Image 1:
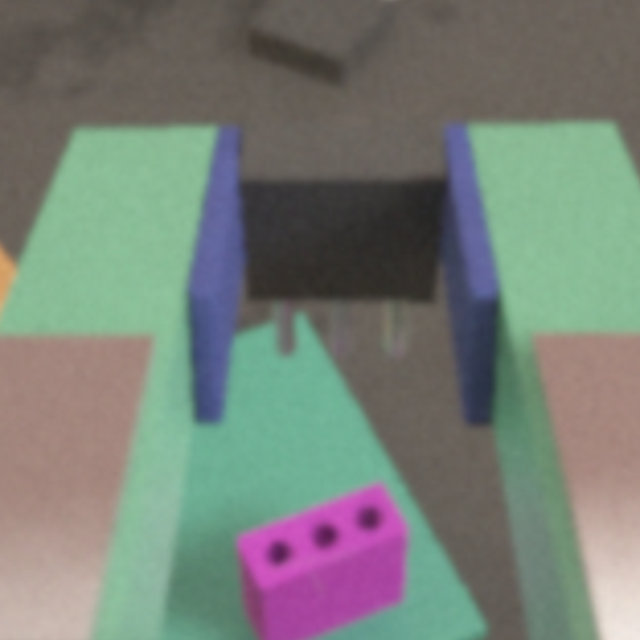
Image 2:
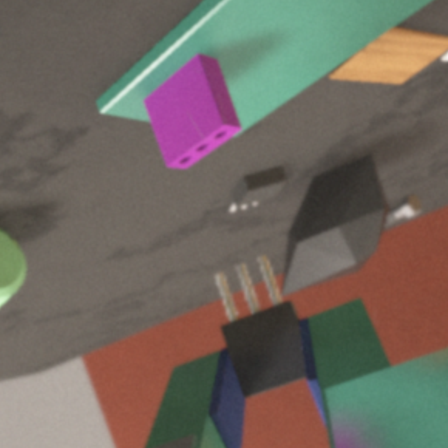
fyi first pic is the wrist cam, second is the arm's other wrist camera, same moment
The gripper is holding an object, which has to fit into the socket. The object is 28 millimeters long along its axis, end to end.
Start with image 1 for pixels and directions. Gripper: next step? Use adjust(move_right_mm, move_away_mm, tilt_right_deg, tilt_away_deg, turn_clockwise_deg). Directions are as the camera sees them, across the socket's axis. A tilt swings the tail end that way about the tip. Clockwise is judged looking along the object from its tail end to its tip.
adjust(-1.9, -5.0, 0, 4, -25)
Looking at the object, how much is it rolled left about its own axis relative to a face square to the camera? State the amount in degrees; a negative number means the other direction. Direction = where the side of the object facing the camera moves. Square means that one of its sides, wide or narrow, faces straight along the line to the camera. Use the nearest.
-1
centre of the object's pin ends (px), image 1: x=340, y=348
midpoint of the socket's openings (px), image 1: x=322, y=534
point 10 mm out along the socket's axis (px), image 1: x=321, y=480
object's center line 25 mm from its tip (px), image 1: x=341, y=171
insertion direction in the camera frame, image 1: [0.05, 0.66, 0.75]
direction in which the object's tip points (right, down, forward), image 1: [0.05, 0.61, 0.79]
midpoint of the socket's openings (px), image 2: x=203, y=148
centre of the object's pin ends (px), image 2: x=240, y=265
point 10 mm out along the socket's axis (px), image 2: x=220, y=193
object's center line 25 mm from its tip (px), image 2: x=277, y=374
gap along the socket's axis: 24.6 mm
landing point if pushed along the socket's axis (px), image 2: x=201, y=158
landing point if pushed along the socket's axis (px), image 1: x=340, y=493
